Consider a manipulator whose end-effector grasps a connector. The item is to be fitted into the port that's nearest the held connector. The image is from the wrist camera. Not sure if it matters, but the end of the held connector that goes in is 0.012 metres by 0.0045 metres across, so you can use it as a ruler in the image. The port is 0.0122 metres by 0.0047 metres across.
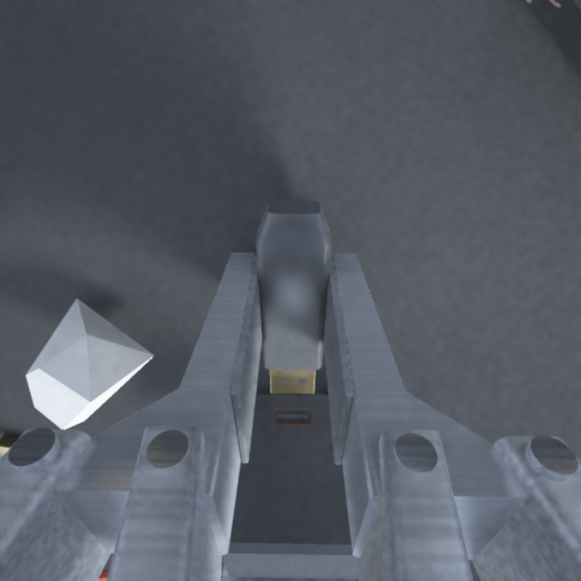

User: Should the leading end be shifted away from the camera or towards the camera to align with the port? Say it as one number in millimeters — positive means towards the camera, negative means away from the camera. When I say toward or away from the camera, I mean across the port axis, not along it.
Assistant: -2.8

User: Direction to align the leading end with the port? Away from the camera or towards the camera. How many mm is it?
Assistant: 2.8 mm away

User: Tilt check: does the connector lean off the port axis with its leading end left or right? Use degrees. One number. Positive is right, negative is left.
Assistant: 0

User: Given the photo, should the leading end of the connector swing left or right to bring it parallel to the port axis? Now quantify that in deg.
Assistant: 0 deg

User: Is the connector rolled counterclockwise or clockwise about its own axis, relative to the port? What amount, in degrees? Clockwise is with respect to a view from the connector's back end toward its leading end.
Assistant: 0 deg

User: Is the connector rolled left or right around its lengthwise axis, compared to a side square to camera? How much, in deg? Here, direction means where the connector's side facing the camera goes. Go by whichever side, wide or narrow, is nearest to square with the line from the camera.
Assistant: 0 deg

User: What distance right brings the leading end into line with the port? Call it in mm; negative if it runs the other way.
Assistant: +0.2
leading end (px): x=292, y=387
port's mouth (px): x=292, y=417
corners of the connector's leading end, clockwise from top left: x=271, y=380, x=313, y=381, x=314, y=394, x=270, y=393
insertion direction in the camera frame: [0.00, 0.80, 0.60]
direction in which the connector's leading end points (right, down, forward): [0.00, 0.80, 0.60]
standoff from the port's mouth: 18.3 mm
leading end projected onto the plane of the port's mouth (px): x=292, y=425
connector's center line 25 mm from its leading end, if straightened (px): x=293, y=320
